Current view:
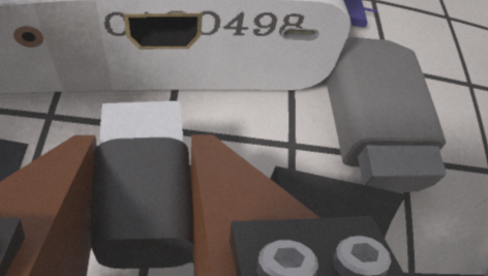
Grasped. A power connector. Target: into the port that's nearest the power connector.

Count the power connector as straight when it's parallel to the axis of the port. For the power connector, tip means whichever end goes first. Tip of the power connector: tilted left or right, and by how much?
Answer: Left by 2°
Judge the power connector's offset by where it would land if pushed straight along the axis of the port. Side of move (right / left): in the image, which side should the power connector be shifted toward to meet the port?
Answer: Right
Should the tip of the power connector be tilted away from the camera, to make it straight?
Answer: No
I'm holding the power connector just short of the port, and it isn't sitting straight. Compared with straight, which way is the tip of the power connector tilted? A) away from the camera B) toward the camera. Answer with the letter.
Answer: A
